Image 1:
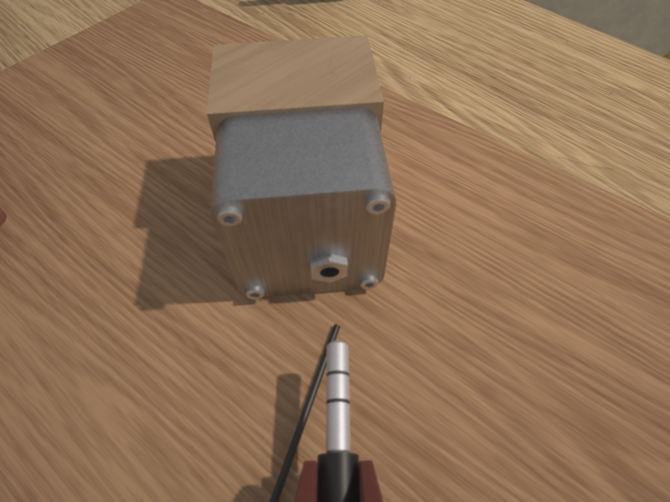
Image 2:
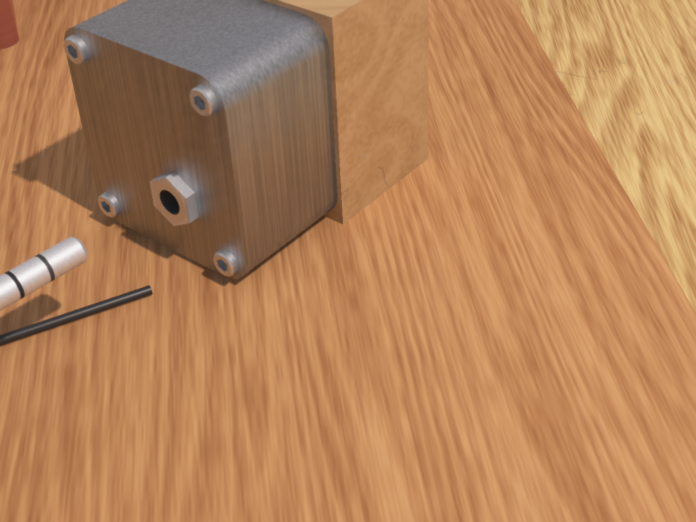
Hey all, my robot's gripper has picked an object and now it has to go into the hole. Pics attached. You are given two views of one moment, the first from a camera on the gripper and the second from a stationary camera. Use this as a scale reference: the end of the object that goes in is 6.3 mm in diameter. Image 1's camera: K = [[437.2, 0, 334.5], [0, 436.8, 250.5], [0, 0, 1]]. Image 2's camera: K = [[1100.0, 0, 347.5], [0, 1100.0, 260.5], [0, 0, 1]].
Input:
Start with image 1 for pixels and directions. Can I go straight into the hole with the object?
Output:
No. Swing the object's rear end 5° to the right, pivoting on its tip. Shift the object 3 mm away from the viewer. Then slide it straight in.
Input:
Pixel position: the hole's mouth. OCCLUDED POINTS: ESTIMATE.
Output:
[329, 272]
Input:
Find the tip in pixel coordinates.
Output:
[337, 343]
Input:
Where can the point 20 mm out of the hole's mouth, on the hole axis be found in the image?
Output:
[335, 328]
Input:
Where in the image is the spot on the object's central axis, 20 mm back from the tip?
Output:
[338, 414]
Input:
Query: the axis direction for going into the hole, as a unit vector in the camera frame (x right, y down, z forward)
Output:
[-0.10, -0.83, 0.56]
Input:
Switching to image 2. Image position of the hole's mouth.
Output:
[169, 202]
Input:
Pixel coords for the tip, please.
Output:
[80, 247]
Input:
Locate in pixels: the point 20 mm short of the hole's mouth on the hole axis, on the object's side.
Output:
[104, 244]
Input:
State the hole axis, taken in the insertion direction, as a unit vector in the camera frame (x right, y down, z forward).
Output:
[0.62, -0.50, 0.60]
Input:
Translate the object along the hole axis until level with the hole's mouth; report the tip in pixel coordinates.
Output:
[167, 191]
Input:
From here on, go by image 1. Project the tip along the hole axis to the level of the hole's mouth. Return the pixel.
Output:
[329, 267]
